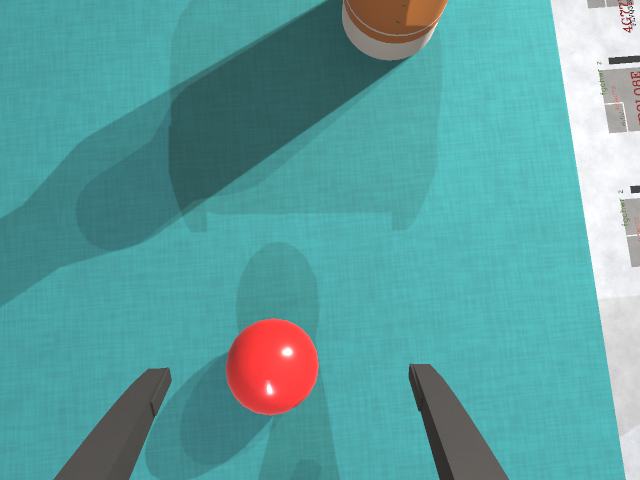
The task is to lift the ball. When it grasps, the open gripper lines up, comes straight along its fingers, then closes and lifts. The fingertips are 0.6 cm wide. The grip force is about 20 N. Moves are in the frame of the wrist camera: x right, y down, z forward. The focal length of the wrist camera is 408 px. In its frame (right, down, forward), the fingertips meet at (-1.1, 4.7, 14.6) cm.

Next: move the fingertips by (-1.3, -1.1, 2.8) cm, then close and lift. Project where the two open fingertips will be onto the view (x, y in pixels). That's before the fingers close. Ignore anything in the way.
(164, 325) and (363, 322)

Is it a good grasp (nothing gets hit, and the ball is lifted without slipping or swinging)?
No.
